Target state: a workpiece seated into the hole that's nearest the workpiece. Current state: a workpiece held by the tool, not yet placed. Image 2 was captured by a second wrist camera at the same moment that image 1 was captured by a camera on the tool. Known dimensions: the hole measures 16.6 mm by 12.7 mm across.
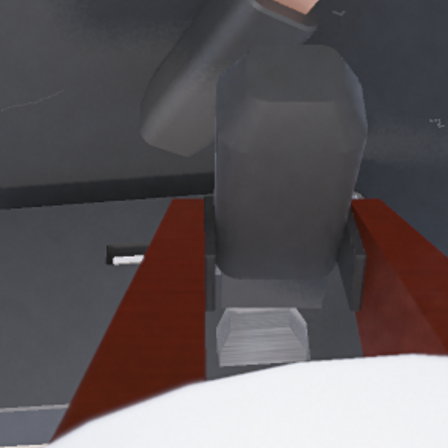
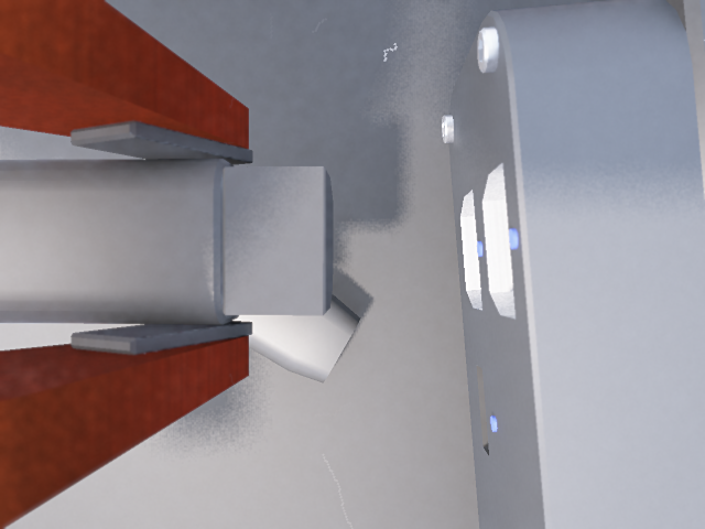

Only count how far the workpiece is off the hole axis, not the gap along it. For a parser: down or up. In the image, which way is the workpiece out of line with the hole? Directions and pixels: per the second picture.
up
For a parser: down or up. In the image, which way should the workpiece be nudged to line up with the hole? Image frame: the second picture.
down
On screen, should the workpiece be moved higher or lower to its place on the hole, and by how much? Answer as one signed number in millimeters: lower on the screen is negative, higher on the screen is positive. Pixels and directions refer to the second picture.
-1.7 mm
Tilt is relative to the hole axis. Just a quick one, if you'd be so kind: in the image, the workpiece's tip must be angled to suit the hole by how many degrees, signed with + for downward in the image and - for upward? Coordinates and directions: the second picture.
-4.4°
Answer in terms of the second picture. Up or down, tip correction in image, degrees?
Up 4.4°
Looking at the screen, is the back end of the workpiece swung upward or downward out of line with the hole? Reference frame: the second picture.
upward
